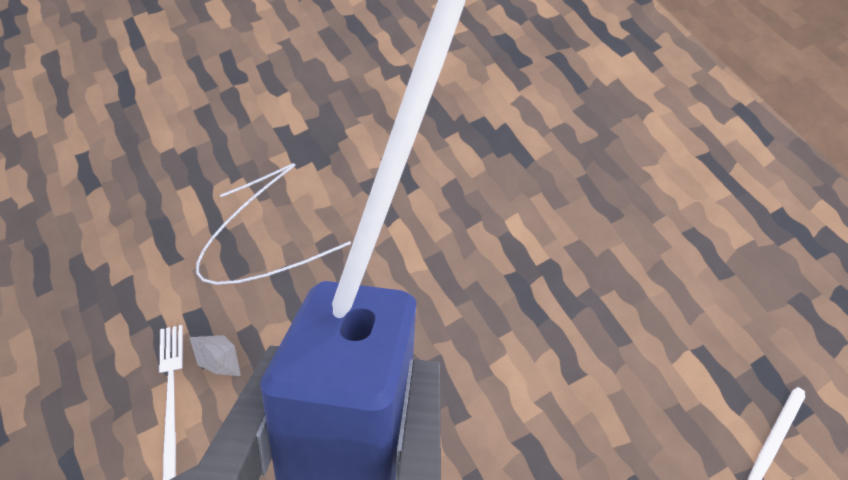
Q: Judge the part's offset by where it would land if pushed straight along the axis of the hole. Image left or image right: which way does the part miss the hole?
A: Image left
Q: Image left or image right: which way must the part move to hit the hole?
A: Image right
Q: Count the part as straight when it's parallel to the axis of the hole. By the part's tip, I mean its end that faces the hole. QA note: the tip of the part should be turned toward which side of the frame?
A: Right
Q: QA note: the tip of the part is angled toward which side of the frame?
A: Left
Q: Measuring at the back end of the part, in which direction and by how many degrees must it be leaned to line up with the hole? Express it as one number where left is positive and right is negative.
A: +16°
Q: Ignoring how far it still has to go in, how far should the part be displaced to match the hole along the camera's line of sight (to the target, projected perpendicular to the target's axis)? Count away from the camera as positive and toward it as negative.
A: -1.3 mm
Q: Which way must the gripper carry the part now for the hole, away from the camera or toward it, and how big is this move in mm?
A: Toward the camera, 1.3 mm.
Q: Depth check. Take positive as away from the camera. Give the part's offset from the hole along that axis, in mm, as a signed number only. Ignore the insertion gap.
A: +1.3
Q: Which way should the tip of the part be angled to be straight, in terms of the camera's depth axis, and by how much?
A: Toward the camera, 6°
